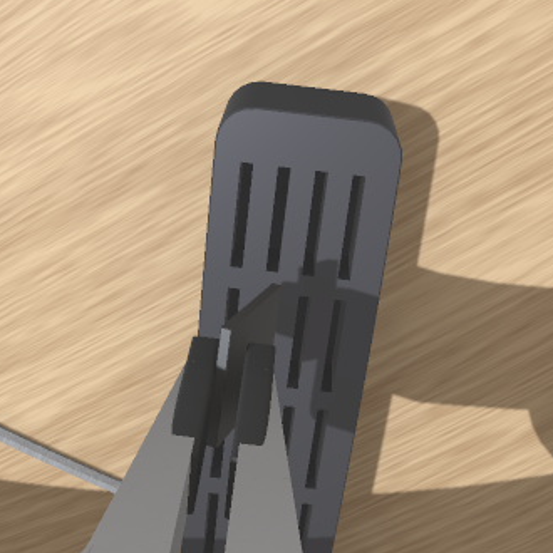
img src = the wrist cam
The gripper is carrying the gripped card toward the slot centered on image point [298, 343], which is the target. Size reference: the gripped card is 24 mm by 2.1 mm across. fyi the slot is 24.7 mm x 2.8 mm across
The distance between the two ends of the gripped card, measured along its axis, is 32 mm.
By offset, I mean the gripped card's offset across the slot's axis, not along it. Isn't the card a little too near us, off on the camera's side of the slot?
Yes
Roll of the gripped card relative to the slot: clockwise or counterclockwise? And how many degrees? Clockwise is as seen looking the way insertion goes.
0.0 degrees
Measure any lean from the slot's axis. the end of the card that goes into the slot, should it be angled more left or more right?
left
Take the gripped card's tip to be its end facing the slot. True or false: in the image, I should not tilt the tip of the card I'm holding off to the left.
False
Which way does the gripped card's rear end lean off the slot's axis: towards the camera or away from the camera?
towards
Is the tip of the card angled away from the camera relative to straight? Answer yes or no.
yes
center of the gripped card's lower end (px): (269, 337)
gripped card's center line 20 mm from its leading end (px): (239, 367)
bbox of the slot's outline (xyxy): [286, 295, 311, 388]
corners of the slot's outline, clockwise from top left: (299, 295), (311, 297), (298, 388), (286, 387)
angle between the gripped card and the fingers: 18.2 degrees
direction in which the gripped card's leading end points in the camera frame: [0.28, -0.07, 0.96]
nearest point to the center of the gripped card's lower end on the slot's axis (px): (297, 374)
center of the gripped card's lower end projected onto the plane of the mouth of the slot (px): (272, 307)
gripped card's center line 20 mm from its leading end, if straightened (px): (264, 387)
